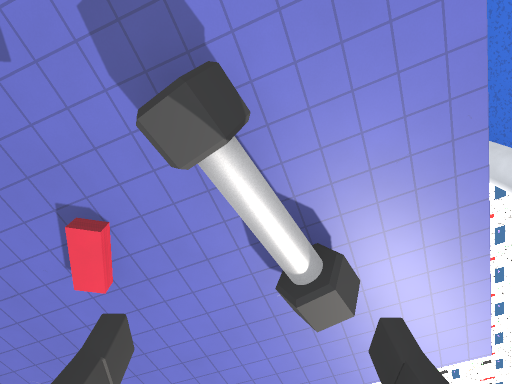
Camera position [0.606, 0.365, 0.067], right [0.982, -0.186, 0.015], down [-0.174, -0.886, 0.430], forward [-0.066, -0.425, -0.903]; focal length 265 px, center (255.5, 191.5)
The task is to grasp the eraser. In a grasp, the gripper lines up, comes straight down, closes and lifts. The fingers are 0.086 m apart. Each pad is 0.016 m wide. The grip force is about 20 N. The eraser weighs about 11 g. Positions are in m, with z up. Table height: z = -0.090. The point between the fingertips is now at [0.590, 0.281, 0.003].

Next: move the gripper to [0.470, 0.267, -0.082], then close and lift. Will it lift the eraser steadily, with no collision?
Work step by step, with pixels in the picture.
Open fingertips: [24, 257] and [149, 259]
Their height above the table: 0.008 m
Way in: clear.
The fingers overlap it by 0.004 m from their tips.
Width at the pads: 0.023 m
Once gripped, the pads press on it head-on.
Weight: about 11 g
Center of mass: [91, 257], 0.000 m horizontally from the middle of where it's gripped
The pads can hold that.
Answer: Yes

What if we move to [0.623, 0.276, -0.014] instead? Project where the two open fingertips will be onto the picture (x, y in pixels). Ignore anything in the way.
[228, 289] and [433, 293]

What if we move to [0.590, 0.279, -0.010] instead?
[147, 304] and [359, 307]

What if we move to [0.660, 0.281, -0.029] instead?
[309, 244] and [498, 248]

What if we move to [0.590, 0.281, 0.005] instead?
[128, 337] and [375, 340]
